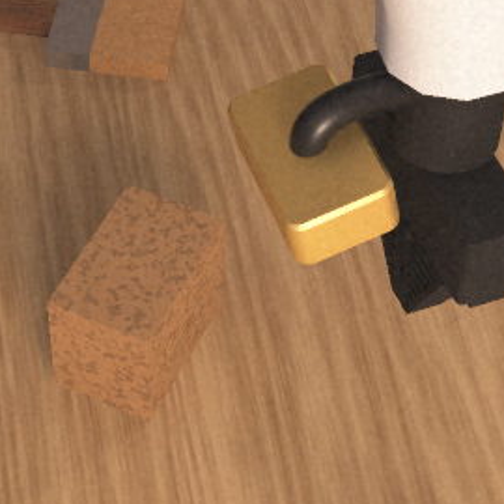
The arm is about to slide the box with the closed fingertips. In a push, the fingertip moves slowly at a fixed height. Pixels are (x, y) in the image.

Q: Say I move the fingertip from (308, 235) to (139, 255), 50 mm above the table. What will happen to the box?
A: It slides, and turns counterclockwise by about 25° (seen from above).
